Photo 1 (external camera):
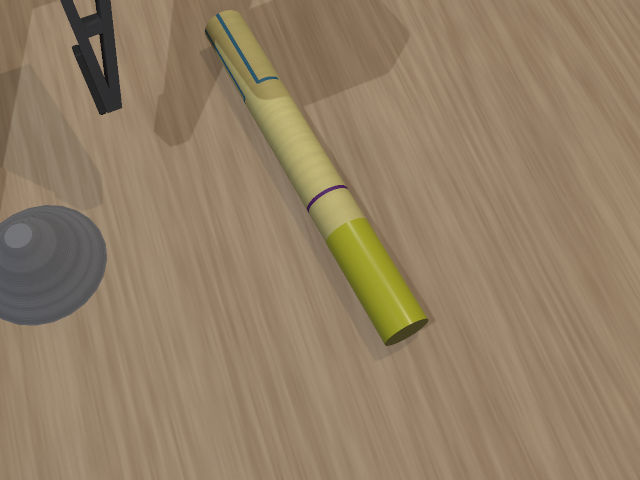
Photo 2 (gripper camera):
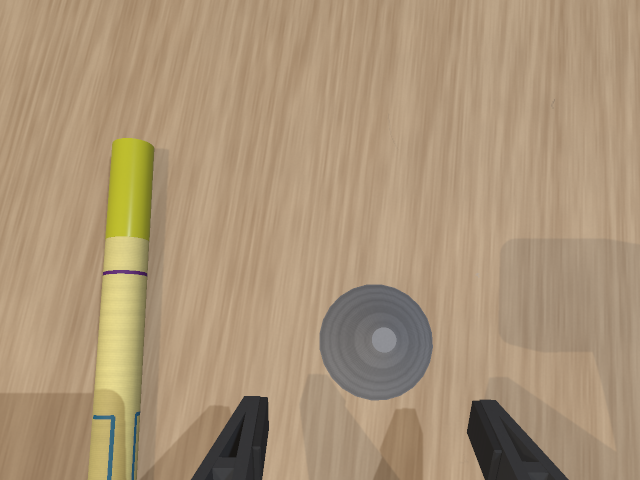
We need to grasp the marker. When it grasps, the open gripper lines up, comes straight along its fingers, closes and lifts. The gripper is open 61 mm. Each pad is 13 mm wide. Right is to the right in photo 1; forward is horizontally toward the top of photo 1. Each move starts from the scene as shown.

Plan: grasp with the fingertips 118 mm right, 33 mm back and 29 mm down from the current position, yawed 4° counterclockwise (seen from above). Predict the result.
It's held firmly, and lifts cleanly.

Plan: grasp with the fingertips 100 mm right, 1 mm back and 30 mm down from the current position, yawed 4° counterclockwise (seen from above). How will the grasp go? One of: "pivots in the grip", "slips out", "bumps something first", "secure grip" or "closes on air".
secure grip

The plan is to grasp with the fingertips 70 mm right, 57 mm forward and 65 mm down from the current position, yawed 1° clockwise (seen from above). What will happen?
A finger hits the table on the way in.

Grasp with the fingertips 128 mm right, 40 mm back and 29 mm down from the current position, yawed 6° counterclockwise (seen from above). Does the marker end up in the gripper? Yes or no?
Yes

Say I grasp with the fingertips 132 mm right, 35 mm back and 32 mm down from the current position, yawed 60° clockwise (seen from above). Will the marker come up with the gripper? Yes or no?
No

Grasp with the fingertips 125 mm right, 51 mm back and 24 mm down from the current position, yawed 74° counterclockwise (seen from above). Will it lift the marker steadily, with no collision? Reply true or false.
false
